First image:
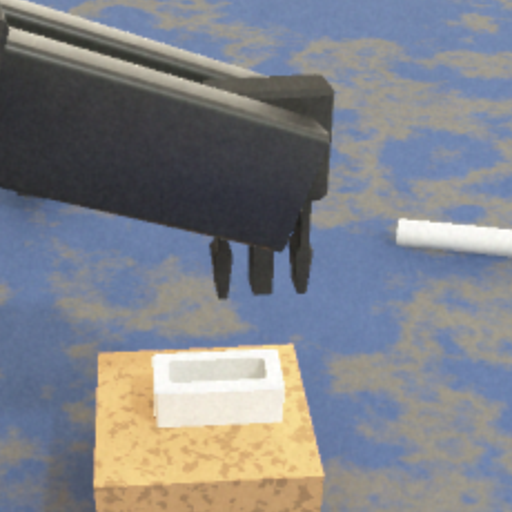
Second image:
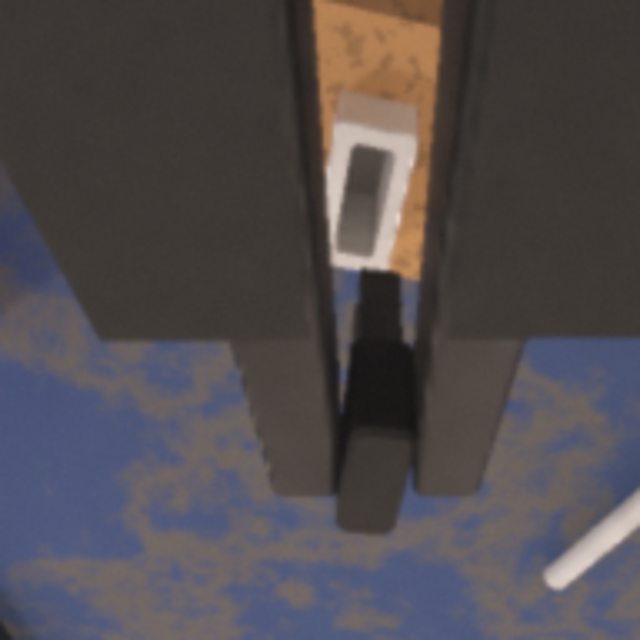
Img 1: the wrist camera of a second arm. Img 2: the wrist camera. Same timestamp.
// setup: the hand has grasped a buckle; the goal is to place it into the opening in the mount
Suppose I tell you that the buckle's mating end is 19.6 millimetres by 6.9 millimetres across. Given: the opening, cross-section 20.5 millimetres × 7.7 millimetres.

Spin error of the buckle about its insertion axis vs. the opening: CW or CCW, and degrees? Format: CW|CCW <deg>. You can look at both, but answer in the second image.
CCW 3
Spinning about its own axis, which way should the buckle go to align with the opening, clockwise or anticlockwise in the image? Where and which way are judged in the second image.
It should go clockwise.
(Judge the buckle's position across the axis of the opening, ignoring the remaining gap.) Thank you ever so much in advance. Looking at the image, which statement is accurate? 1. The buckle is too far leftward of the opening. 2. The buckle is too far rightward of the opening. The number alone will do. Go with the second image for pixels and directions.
2
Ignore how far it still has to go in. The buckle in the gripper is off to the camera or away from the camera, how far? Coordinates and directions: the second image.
Away from the camera, 9 mm.
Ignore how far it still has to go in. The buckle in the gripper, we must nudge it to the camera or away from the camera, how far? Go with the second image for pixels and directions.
To the camera, 9 mm.
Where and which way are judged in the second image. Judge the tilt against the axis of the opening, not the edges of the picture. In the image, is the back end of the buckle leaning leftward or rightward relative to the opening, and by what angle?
Rightward, 2°
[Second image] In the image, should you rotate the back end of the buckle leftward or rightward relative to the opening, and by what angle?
Leftward, 2°
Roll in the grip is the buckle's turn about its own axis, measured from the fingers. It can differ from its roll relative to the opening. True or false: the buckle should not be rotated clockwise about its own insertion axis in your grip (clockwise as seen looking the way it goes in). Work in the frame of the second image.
True
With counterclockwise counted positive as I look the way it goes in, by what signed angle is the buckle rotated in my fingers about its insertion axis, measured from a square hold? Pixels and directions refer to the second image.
-8°
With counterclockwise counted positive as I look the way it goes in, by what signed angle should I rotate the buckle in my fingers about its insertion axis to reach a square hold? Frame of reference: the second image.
8°
